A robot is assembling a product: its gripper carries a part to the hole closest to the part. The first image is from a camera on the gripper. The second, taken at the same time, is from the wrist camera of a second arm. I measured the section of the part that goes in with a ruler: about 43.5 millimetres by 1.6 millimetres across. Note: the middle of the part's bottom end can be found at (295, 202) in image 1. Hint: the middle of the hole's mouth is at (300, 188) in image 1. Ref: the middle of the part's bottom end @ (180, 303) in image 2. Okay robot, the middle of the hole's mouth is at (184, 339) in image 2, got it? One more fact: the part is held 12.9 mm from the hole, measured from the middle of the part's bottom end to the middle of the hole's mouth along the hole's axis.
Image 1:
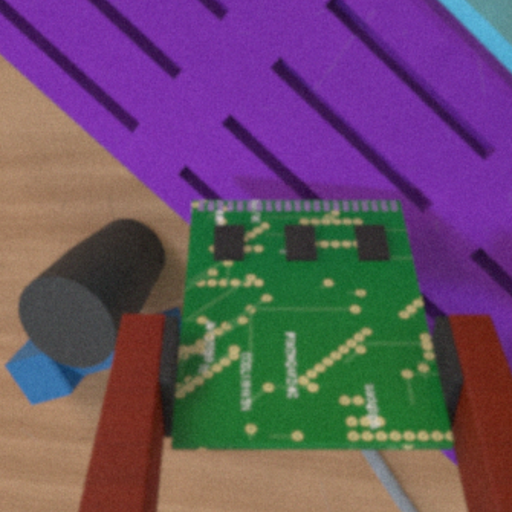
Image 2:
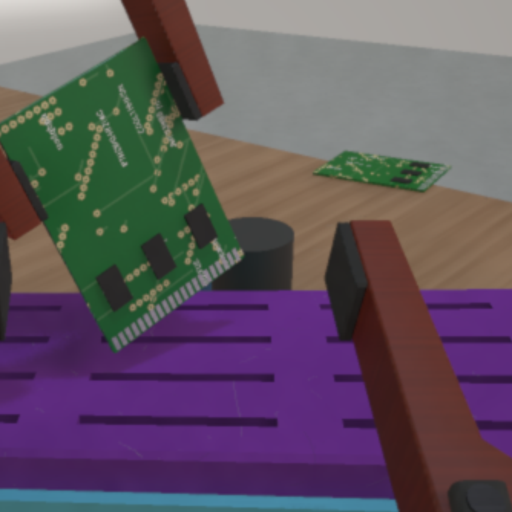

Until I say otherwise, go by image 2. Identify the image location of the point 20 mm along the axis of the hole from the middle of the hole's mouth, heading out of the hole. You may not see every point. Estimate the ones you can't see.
(180, 272)
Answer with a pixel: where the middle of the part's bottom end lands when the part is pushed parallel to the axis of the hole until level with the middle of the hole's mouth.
(183, 347)
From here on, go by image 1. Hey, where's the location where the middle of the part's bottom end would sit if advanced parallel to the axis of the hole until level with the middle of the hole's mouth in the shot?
(311, 178)
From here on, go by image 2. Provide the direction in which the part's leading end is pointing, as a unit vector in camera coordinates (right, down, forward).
[0.42, 0.84, 0.33]
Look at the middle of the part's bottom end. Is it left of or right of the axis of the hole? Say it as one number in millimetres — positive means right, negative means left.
0
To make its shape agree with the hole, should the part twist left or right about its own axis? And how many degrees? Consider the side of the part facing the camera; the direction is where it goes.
Left, 38°
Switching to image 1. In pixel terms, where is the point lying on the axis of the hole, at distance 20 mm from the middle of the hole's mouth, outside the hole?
(275, 227)
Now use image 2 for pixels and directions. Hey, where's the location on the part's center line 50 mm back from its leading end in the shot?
(97, 134)
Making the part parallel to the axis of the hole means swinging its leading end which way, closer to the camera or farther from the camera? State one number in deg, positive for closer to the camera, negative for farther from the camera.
+2
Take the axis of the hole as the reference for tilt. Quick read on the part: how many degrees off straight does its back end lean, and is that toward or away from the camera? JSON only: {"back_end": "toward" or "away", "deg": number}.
{"back_end": "toward", "deg": 2}
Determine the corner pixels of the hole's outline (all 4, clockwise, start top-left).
(100, 336), (270, 336), (271, 343), (99, 343)
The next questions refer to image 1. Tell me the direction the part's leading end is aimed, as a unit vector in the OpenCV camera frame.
[0.00, -0.66, 0.75]
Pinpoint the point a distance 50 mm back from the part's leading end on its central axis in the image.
(307, 379)
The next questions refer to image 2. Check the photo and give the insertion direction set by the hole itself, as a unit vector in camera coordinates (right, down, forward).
[0.08, 0.93, 0.36]
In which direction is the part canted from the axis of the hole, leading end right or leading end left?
Right
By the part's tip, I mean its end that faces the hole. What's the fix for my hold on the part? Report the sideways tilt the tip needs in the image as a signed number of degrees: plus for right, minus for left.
-20°
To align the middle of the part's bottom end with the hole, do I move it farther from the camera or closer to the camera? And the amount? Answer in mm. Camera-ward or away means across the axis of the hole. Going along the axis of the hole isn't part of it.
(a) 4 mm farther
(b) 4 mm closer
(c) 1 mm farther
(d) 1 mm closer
a
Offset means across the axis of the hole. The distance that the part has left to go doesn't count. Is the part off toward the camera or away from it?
toward
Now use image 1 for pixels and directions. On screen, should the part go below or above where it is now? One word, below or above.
below
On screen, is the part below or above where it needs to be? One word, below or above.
above
